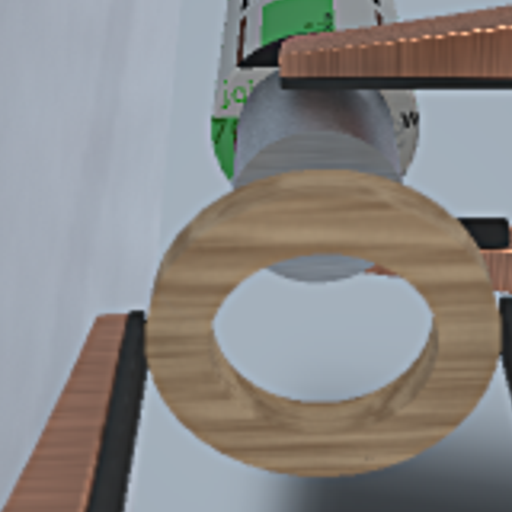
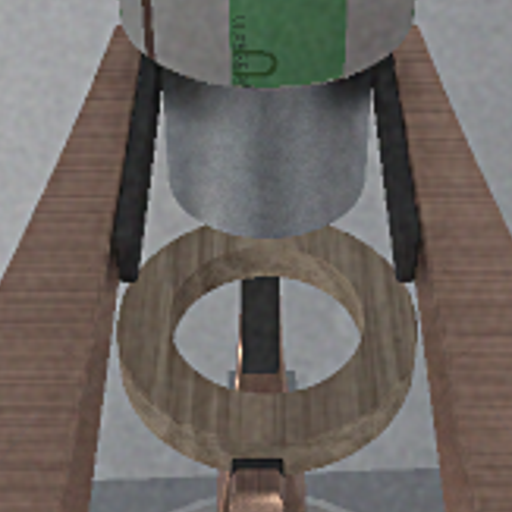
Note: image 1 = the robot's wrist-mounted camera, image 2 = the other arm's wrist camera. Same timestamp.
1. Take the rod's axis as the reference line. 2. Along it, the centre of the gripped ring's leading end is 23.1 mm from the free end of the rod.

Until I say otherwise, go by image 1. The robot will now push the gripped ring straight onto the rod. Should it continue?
Yes. It's lined up and straight, so push it straight on.
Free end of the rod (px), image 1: x=318, y=210
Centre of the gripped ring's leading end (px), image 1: x=322, y=319
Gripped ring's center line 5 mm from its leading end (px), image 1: x=323, y=347
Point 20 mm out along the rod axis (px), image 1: x=321, y=302
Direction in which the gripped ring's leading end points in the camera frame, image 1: [-0.02, -0.60, 0.80]
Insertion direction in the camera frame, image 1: [-0.02, -0.60, 0.80]
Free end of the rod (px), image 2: x=266, y=170
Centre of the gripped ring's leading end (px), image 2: x=266, y=314
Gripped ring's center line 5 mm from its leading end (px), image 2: x=266, y=342
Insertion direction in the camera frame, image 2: [0.00, -0.85, -0.52]
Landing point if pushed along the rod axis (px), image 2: x=266, y=170
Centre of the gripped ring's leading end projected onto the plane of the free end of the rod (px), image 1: x=318, y=210
